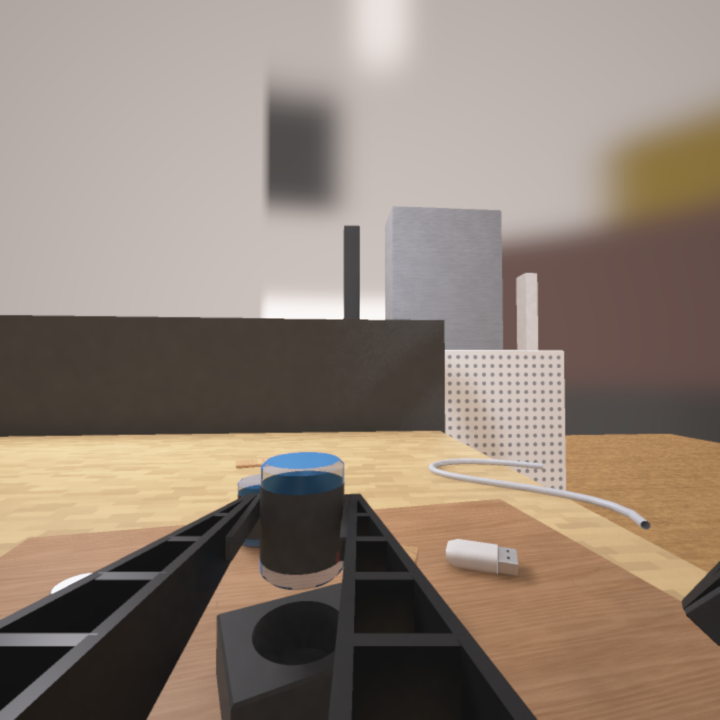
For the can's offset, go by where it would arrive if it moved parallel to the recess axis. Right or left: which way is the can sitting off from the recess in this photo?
right
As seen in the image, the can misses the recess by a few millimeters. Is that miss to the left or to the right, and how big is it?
To the right, 0.9 mm
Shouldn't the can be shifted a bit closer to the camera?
Yes
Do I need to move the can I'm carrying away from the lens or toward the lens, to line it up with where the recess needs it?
I need to move it toward the lens.
